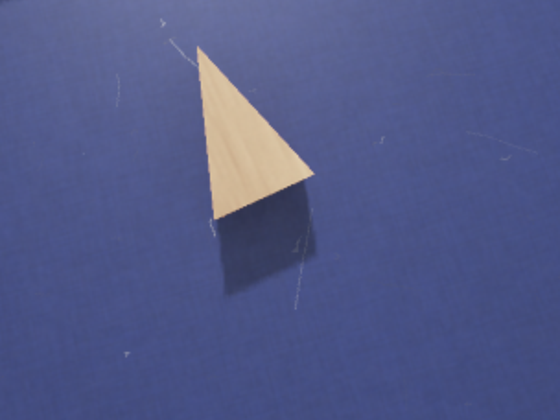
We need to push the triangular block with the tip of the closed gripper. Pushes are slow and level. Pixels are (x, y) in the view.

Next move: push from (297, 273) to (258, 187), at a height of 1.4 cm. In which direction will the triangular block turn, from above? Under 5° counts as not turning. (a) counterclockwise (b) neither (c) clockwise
b
